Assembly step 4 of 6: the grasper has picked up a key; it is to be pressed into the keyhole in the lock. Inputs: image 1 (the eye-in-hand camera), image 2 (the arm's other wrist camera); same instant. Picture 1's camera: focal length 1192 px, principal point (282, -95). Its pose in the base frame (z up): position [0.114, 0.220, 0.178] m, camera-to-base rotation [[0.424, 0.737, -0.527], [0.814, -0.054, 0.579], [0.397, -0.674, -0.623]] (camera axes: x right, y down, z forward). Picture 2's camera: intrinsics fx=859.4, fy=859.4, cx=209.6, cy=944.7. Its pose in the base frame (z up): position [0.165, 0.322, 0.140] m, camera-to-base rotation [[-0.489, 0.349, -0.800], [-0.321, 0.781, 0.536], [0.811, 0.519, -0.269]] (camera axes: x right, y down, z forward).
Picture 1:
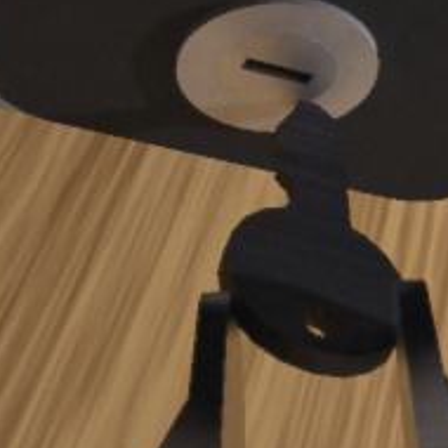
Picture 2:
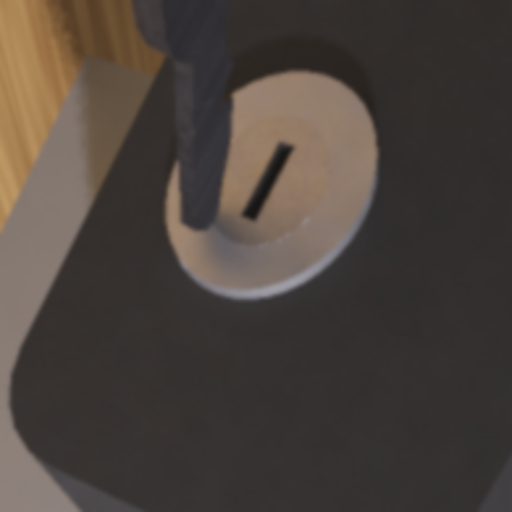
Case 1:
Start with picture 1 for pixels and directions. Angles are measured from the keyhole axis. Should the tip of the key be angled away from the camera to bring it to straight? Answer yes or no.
no
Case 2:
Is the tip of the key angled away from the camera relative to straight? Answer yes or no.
yes
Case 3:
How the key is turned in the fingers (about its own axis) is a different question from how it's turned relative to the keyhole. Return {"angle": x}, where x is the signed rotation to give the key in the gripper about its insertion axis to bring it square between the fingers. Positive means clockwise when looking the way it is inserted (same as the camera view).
{"angle": -24}
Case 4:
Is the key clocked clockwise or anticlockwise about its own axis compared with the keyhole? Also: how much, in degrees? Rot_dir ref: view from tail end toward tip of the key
3 degrees anticlockwise
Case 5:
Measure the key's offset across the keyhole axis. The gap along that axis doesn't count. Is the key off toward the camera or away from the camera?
away from the camera
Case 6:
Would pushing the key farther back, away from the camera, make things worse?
Yes
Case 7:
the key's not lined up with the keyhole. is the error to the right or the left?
to the right
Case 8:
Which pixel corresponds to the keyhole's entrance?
(277, 71)
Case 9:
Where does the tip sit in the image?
(306, 107)
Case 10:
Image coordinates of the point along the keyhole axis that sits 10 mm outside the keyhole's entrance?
(279, 138)
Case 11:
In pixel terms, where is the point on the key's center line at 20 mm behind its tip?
(310, 212)
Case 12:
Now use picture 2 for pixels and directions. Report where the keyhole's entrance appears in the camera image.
(267, 181)
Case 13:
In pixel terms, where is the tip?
(206, 216)
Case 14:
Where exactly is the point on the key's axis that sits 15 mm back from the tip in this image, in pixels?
(205, 89)
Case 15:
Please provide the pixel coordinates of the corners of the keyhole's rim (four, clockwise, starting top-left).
(279, 141), (295, 146), (255, 222), (239, 216)
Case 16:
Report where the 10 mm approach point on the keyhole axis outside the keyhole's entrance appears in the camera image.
(245, 98)
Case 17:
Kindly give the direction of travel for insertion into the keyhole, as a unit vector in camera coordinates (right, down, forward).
[0.30, 0.03, 0.95]
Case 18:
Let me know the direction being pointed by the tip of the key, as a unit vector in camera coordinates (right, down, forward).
[0.00, 0.00, 1.00]
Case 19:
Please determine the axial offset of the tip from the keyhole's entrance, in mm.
0.5
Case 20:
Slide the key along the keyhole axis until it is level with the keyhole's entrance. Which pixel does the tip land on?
(207, 219)
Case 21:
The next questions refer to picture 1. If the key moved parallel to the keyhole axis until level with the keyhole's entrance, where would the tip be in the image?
(305, 104)
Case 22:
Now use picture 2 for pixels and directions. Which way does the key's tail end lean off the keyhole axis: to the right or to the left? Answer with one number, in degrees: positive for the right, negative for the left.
16
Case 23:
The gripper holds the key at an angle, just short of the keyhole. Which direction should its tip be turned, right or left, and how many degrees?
Right, 16 degrees
